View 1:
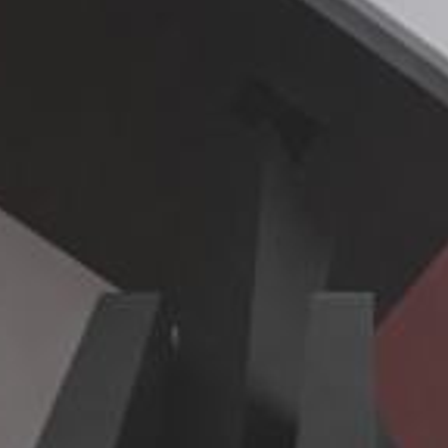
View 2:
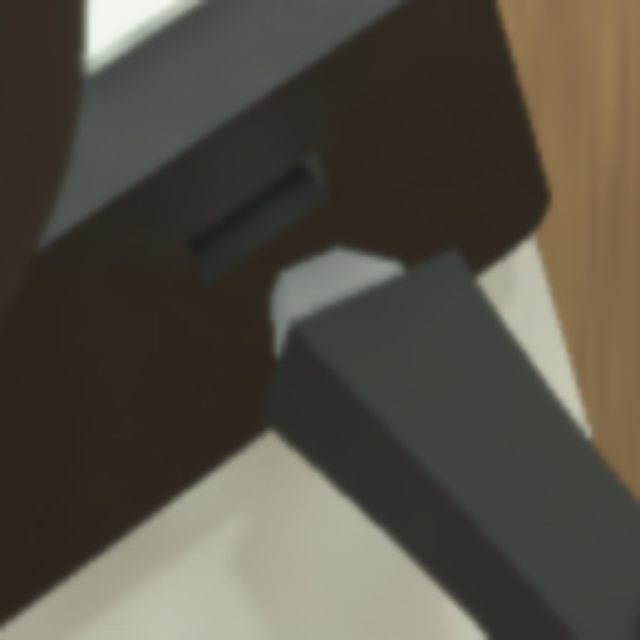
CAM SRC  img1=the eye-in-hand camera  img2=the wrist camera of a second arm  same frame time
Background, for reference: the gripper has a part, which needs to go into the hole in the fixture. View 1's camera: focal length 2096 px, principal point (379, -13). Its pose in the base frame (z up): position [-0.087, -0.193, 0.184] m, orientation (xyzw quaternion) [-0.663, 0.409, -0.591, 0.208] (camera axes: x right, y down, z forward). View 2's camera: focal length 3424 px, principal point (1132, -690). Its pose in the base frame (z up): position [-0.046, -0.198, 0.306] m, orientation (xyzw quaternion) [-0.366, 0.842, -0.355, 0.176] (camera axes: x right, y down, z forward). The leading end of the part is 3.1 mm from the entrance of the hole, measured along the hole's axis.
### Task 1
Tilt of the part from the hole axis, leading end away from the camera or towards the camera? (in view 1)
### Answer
Towards
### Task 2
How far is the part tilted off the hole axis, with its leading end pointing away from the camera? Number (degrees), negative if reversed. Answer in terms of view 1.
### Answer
-5
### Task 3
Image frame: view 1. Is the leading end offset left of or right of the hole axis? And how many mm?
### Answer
Left, 1.1 mm
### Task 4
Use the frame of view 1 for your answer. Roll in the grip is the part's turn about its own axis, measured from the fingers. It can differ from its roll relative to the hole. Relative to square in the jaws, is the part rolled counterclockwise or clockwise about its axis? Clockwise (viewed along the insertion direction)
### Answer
Counterclockwise
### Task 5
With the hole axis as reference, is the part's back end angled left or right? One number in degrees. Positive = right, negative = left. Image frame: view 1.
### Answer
-1
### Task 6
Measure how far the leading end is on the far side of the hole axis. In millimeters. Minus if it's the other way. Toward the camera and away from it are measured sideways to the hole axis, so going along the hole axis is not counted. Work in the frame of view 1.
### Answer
2.5
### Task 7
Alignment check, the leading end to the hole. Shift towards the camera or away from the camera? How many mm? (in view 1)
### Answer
Towards, 2.5 mm
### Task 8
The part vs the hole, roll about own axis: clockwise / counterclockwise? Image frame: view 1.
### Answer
Clockwise
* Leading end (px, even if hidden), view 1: (261, 169)
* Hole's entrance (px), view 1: (277, 126)
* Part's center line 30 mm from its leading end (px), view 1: (243, 377)
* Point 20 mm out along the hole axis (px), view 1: (274, 227)
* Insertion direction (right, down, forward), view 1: [-0.03, -0.30, 0.95]
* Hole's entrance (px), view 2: (260, 218)
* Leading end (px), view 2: (305, 272)
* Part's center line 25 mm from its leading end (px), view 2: (572, 578)
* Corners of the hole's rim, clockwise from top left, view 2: (187, 242), (315, 152), (331, 196), (205, 285)
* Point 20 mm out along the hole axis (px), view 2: (453, 452)
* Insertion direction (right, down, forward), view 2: [-0.67, -0.49, 0.56]
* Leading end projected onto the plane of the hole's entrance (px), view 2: (277, 238)
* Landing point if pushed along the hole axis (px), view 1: (262, 155)
